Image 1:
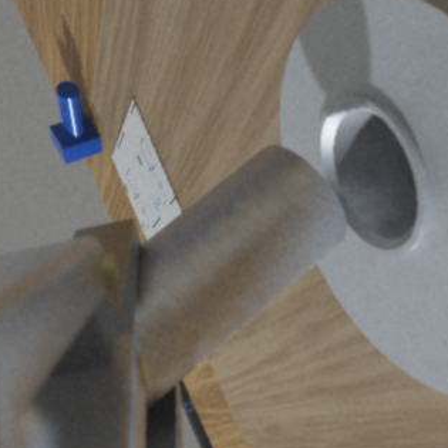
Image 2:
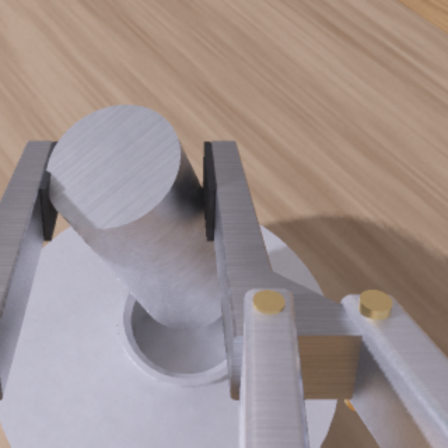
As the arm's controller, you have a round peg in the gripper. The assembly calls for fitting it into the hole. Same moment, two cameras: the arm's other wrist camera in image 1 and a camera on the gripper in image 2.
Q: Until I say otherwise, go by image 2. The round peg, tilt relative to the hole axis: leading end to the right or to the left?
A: right
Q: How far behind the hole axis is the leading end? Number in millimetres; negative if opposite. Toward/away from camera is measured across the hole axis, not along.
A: 3
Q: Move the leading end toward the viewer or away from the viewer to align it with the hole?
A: toward
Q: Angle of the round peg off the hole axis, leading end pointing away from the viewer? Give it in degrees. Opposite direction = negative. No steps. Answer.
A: 8
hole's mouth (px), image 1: [365, 178]
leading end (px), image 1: [301, 195]
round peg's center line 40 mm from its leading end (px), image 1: [163, 309]
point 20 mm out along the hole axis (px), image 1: [288, 208]
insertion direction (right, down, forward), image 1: [0.90, -0.36, 0.26]
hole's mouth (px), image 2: [186, 315]
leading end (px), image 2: [188, 278]
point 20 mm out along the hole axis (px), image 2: [188, 279]
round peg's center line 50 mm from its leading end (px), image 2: [128, 188]
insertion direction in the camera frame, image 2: [-0.01, 0.66, 0.75]
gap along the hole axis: 15 mm
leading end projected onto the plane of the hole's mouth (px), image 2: [187, 304]
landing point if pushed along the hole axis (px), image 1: [356, 174]
